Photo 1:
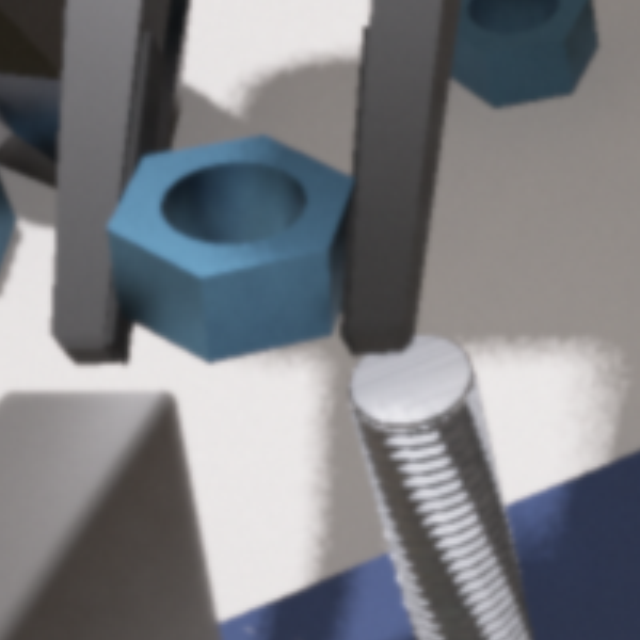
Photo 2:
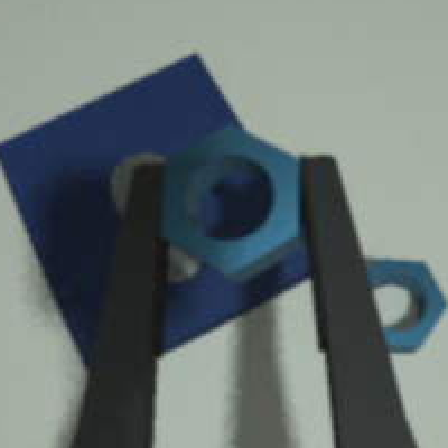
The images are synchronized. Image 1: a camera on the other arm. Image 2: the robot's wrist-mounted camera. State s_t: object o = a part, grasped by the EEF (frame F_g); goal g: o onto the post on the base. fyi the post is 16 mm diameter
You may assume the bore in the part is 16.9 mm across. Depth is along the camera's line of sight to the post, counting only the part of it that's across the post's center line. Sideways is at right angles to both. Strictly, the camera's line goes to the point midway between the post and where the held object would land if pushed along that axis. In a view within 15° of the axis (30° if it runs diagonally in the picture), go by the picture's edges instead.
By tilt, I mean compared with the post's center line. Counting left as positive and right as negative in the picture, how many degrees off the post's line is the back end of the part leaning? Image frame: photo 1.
-9°
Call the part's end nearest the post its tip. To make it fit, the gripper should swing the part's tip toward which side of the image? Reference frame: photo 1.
Right
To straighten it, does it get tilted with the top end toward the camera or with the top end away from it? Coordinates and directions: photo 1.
Top toward
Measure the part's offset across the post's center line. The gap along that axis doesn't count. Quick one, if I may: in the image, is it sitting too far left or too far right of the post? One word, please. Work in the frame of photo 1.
left
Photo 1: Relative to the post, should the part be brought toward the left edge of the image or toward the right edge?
It should be brought toward the right edge.
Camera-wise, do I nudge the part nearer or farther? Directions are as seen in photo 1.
nearer
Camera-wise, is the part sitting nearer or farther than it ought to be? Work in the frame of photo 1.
farther
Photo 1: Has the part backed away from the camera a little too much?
Yes
